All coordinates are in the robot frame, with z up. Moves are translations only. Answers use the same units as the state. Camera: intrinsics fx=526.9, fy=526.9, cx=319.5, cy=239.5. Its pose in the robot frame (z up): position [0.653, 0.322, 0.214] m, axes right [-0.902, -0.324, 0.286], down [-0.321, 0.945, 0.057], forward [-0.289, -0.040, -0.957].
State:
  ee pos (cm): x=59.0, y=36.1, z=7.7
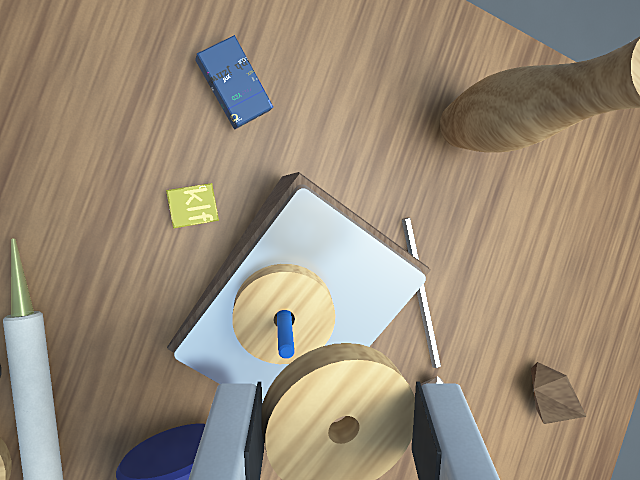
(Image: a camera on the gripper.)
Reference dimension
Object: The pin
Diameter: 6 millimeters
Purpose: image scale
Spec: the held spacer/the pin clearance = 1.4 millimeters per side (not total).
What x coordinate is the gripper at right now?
59.0 cm
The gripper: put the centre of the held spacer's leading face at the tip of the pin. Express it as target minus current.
x=0.5, y=-0.3, z=-4.7
